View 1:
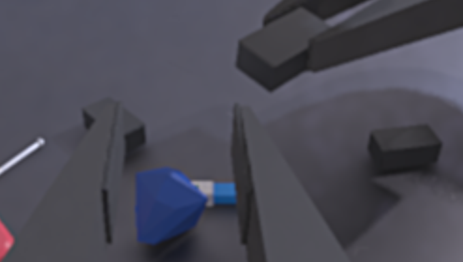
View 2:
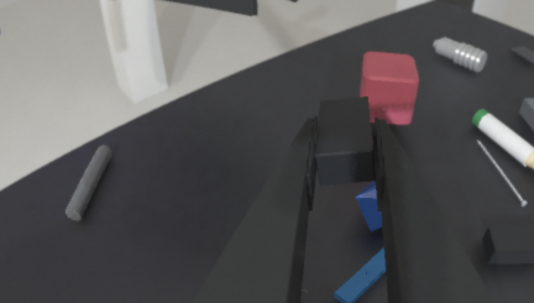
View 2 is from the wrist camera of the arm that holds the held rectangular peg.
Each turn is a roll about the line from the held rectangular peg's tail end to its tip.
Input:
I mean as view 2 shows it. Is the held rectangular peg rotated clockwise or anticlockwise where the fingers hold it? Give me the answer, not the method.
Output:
Anticlockwise
